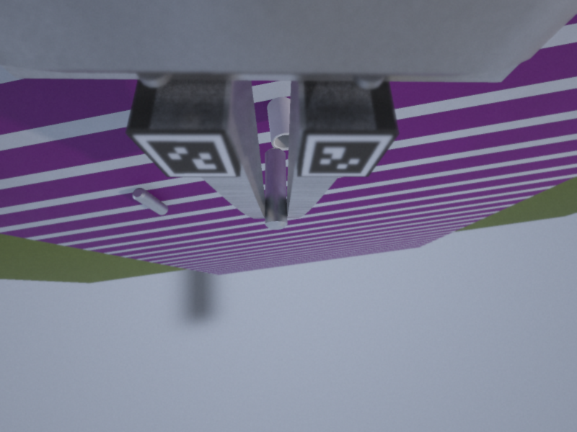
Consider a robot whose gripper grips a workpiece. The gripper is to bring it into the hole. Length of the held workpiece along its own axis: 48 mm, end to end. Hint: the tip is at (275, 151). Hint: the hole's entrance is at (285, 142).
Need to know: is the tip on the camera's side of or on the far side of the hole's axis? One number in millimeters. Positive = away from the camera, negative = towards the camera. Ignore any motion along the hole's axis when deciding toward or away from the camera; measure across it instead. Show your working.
Tip at (275, 151), hole at (285, 142)
Gap along the axis ≈ 3.8 mm
Pushed straight in, it lands at (274, 146)
Its miss has a component of 2.4 px away from the camera
Scale that way ≈ 0.98 px/mm
Offset = 2.4 / 0.98 = 2.4 mm
=> 2.4
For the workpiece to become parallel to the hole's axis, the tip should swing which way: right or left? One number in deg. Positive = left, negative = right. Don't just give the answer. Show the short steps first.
Tip at (275, 151)
30 mm back along its center line: (275, 197)
If it were straight, that would be at (280, 196)
The difference has a component of 5.1 px left
At about 1.76 px/mm, that's 5.1 / 1.76 = 2.9 mm
Its back end leans asin(2.9 / 30) = 6° that way, so its tip points right
=> 6
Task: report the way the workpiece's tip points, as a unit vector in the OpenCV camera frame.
[-0.03, -0.96, 0.29]
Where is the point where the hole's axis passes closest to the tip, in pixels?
(286, 147)
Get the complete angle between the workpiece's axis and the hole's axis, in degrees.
6
